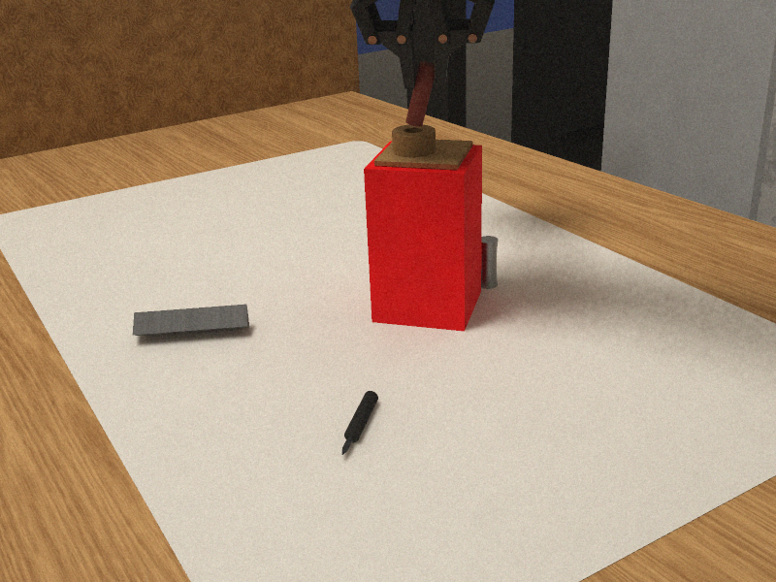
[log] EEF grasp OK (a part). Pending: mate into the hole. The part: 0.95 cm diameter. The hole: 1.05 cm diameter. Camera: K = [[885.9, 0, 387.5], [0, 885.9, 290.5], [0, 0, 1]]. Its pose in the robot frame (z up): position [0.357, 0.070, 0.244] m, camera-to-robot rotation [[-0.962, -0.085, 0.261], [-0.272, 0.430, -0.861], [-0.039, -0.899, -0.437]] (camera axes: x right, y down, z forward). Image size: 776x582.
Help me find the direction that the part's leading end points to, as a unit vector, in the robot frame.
[0.26, 0.03, -0.97]

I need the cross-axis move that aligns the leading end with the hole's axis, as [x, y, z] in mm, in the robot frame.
[0.5, -0.7, 0.0]

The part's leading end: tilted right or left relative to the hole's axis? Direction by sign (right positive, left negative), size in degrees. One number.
-15

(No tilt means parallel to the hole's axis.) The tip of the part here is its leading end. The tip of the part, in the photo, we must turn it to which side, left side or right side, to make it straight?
right

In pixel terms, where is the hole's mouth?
(413, 130)

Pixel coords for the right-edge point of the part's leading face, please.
(422, 125)

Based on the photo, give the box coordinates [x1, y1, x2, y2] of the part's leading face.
[405, 120, 422, 126]

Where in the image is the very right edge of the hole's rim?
(423, 129)

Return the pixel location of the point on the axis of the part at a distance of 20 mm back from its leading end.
(422, 88)

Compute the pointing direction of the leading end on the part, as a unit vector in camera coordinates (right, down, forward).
[-0.22, 0.86, 0.46]

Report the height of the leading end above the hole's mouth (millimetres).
4

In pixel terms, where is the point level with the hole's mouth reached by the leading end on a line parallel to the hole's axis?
(414, 130)
